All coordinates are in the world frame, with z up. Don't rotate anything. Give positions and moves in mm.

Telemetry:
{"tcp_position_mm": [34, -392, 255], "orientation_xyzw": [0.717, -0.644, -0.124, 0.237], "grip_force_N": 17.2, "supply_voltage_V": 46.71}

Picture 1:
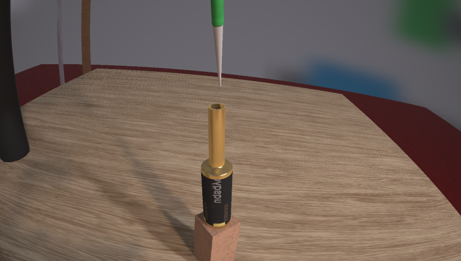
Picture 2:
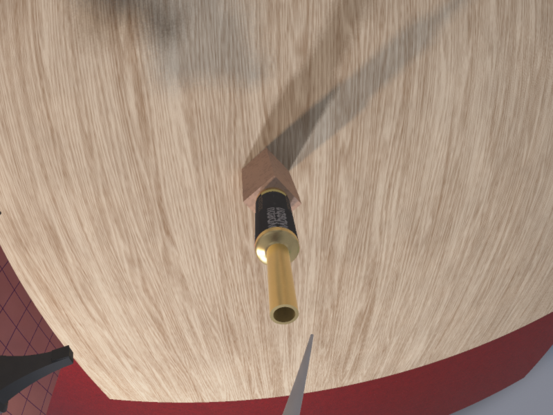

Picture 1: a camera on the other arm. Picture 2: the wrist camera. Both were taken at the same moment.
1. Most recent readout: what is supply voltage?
46.71 V
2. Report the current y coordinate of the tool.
-392 mm
